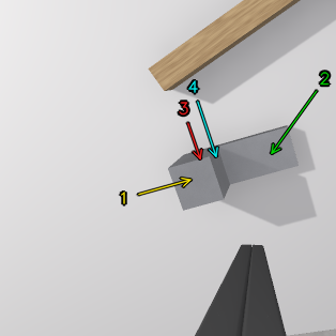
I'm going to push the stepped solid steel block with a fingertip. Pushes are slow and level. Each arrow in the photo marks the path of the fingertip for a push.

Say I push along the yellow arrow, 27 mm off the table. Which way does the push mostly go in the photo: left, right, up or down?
right

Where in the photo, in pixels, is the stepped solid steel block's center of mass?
(218, 169)

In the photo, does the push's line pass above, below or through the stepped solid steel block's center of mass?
Through it

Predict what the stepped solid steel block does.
It slides along with almost no turn.
